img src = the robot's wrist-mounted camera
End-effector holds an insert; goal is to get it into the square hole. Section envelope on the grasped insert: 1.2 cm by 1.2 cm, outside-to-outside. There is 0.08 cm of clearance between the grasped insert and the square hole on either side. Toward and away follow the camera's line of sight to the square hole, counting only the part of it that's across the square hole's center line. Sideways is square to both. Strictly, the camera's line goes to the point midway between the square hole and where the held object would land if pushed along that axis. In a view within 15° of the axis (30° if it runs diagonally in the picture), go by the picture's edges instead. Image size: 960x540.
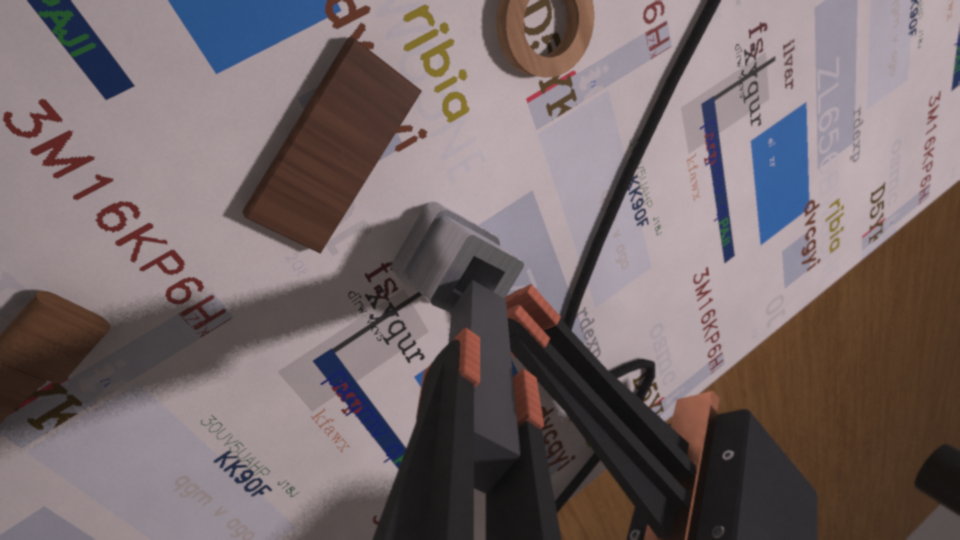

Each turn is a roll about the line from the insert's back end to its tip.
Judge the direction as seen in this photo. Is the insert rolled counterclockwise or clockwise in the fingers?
Counterclockwise

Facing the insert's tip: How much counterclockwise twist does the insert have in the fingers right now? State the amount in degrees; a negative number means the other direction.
-6.6
